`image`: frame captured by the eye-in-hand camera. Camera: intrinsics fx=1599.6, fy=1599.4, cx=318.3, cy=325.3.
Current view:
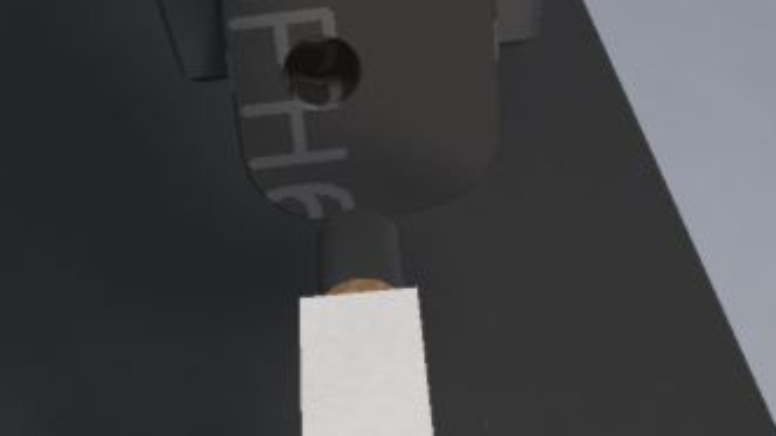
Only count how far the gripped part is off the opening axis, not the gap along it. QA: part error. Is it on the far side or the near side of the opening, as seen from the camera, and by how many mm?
Far side, 6 mm
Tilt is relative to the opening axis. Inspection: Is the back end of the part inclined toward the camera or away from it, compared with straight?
The back end is inclined 6° away from the camera.
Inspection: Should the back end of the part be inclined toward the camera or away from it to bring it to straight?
The back end should be inclined 6° toward the camera.
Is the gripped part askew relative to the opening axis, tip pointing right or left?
right
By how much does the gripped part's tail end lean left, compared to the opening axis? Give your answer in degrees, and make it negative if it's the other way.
2
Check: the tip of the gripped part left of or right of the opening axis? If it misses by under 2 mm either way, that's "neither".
neither
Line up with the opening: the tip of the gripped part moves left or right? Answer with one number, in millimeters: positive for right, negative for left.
-1
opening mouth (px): (321, 72)
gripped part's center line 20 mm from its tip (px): (367, 395)
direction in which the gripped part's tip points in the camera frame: [-0.02, -0.64, 0.77]
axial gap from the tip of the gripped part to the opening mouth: 21 mm
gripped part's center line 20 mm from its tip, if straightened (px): (374, 374)
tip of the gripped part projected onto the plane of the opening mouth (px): (343, 127)
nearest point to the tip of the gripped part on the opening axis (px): (333, 180)
